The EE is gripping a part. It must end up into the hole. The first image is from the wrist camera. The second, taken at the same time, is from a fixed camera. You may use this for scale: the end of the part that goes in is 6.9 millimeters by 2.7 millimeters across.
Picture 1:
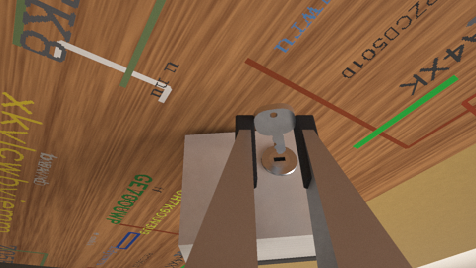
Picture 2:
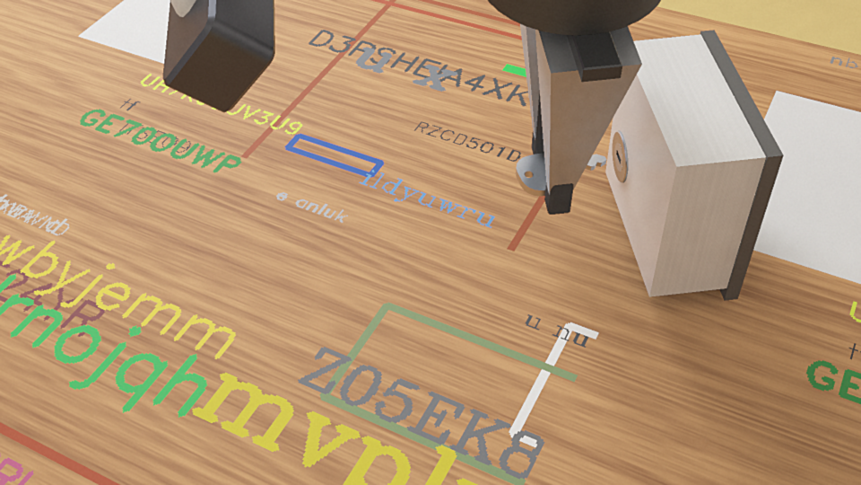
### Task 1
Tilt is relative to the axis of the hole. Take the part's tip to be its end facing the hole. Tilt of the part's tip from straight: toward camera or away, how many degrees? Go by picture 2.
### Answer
Away, 11.6°

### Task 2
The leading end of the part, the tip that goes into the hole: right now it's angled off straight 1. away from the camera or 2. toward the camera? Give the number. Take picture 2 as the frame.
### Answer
1

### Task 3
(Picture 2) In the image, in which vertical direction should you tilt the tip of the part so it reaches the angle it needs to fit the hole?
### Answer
Down

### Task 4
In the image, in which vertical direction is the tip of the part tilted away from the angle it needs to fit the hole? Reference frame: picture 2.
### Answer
Up

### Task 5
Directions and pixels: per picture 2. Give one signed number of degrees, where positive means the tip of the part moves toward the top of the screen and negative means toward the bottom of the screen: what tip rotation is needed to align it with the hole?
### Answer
-6.1

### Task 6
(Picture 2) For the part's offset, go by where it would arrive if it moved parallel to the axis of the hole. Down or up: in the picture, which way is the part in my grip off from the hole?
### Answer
down
